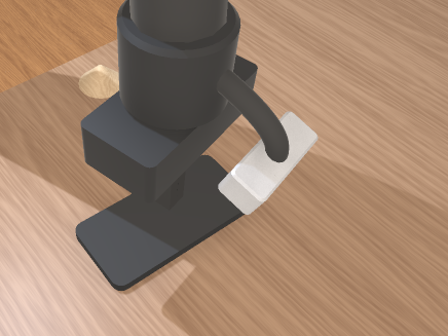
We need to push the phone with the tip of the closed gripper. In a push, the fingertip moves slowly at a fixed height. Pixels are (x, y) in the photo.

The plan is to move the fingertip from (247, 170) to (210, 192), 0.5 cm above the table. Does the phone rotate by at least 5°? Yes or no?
No
